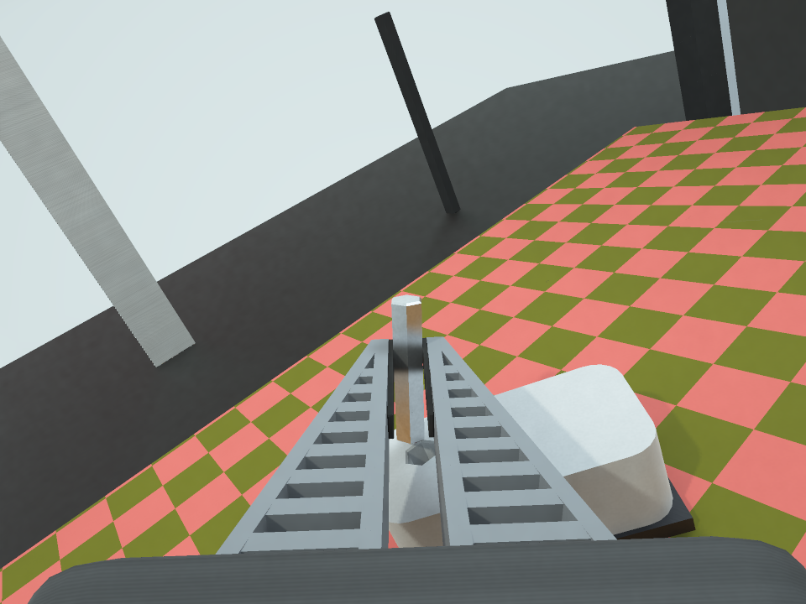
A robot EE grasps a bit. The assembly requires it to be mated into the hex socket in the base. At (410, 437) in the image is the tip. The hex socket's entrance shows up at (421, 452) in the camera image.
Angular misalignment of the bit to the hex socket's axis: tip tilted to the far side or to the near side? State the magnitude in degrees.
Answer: 3.1° to the near side
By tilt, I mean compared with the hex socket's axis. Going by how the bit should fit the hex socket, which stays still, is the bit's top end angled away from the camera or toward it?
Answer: The top end is angled 3.1 degrees away from the camera.
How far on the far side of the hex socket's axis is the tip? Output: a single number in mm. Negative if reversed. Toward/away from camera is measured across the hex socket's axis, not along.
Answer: 4.2
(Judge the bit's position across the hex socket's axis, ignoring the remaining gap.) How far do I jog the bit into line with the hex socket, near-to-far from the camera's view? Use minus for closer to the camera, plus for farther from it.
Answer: -4.2 mm
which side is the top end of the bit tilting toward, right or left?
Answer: right
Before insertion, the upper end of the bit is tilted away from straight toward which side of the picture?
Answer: Right
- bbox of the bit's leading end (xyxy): [398, 430, 422, 443]
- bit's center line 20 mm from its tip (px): (408, 372)
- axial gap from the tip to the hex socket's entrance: 3.1 mm
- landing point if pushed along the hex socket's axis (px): (414, 445)
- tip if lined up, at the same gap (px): (417, 444)
